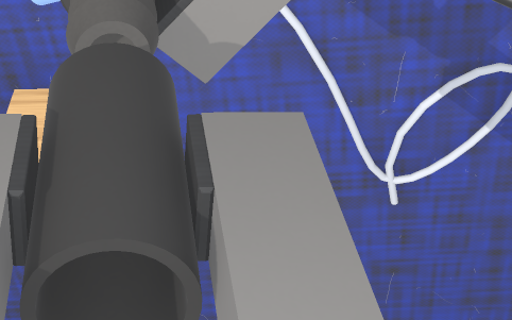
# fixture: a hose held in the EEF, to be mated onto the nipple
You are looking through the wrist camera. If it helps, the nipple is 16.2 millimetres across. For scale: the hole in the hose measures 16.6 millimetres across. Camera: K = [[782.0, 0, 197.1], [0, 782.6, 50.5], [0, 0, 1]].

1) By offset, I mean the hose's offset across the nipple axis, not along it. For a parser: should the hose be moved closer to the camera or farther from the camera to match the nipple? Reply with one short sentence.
It should be moved closer to the camera.

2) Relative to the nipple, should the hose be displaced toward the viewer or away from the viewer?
Toward the viewer
